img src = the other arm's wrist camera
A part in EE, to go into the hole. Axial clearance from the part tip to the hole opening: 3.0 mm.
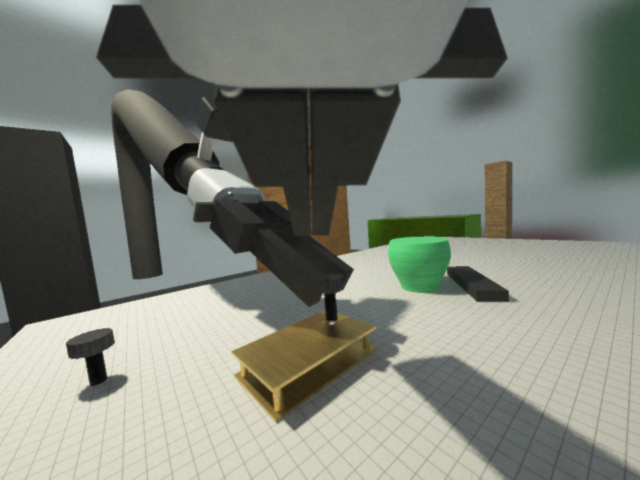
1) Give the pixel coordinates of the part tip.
(331, 319)

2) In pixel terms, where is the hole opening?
(328, 321)

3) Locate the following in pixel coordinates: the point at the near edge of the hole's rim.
(329, 324)

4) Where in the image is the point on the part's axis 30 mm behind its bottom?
(328, 281)

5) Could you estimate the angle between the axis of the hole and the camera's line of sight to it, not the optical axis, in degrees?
65°

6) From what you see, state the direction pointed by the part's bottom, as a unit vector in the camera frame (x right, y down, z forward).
[0.08, 0.99, 0.07]
